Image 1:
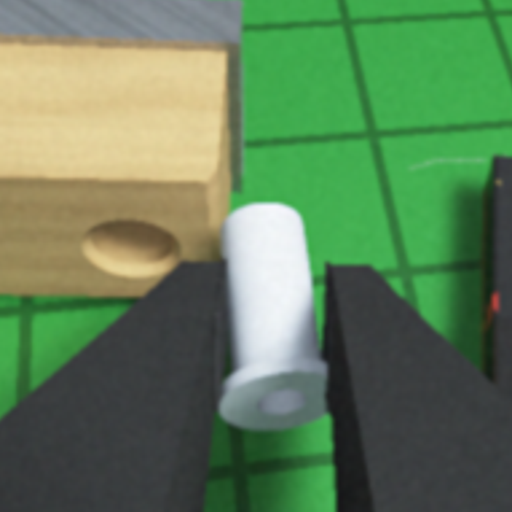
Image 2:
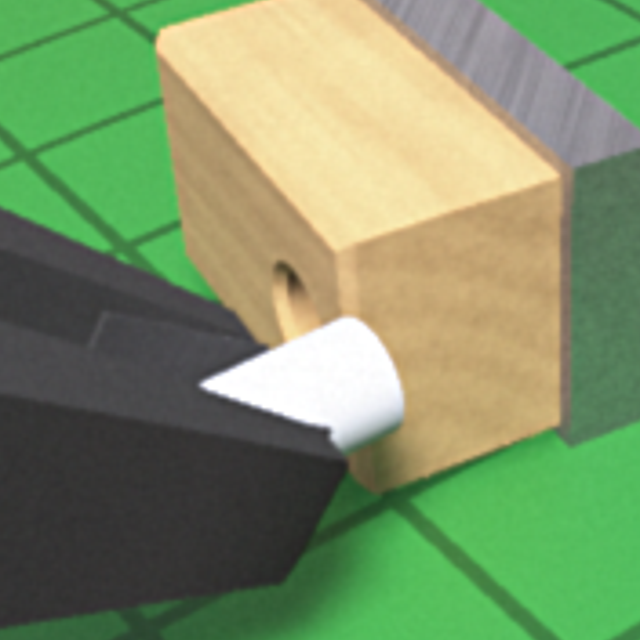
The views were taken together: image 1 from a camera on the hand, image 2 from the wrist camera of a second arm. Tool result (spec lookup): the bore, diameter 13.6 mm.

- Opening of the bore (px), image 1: (132, 248)
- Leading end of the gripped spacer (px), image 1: (261, 229)
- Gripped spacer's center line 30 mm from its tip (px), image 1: (281, 400)
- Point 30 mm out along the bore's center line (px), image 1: (109, 417)
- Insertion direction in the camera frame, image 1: [-0.03, -0.77, 0.64]
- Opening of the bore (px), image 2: (300, 326)
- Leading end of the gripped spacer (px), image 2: (368, 375)
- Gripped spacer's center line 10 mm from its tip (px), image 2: (287, 414)
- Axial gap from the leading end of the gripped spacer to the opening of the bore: 1.0 mm
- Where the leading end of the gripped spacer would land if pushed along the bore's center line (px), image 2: (376, 372)
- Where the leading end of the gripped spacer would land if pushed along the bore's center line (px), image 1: (261, 224)
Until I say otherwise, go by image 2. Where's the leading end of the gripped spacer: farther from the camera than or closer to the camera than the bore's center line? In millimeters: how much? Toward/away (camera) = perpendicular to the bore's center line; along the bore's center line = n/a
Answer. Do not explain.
Closer, 21.3 mm
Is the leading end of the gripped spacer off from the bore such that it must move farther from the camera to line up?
Yes
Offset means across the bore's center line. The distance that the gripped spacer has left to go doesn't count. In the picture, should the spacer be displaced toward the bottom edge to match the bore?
No
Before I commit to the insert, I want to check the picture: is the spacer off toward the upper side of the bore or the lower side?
It's off toward the lower side in the picture.
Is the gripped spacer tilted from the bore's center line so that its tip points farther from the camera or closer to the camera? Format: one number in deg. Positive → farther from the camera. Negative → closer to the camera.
+5.7
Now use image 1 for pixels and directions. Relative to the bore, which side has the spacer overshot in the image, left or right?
Right
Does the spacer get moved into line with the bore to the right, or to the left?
left
